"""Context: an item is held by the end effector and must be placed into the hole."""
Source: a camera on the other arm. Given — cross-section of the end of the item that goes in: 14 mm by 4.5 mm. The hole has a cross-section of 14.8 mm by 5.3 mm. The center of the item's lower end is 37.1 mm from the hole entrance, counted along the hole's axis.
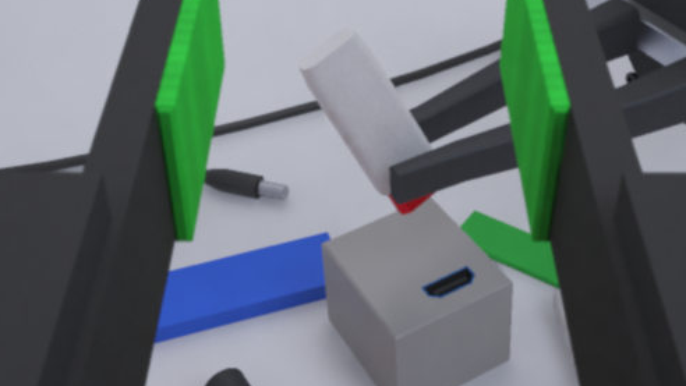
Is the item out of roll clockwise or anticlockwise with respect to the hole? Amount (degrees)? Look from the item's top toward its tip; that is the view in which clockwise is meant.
0°
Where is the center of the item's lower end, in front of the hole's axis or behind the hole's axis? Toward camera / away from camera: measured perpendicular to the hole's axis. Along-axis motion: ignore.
in front
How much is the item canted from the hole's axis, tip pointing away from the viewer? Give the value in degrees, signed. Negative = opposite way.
-4
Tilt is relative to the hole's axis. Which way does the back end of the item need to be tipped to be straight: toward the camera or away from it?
The back end needs to be tipped toward the camera.
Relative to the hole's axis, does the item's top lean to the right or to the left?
left
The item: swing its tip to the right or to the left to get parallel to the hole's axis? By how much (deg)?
left, 27°
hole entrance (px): [450, 283]
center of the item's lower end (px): [422, 198]
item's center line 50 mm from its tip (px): [326, 48]
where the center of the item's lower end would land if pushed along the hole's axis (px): [424, 298]
